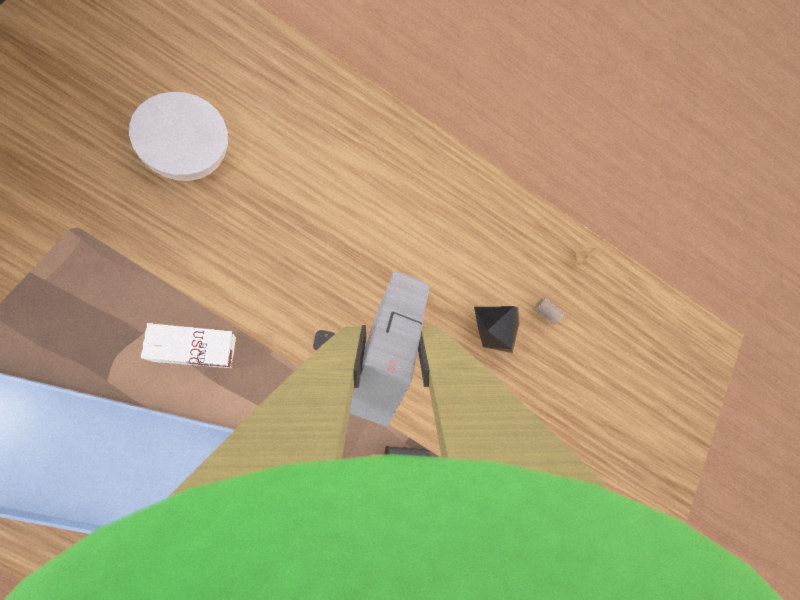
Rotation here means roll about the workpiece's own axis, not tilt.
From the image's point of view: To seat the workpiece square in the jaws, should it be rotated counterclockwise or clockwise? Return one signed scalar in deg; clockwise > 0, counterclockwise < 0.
-19.6
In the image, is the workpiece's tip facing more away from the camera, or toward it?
Away
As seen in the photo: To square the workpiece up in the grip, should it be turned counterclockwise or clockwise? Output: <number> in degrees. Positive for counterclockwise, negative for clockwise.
19.6
